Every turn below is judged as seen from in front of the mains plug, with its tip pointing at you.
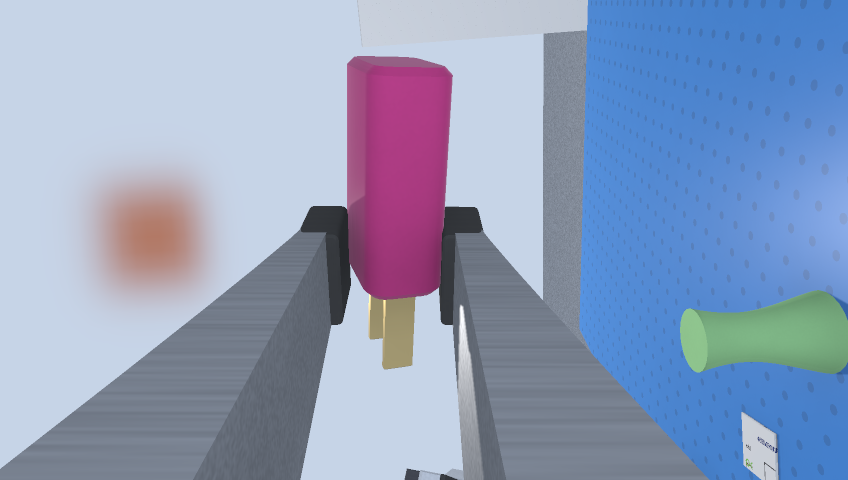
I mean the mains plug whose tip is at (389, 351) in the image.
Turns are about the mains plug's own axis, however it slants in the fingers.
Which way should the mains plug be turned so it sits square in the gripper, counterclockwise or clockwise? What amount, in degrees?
18 degrees counterclockwise
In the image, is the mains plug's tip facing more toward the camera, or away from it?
Away
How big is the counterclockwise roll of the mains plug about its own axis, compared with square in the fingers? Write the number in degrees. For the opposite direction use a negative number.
-18
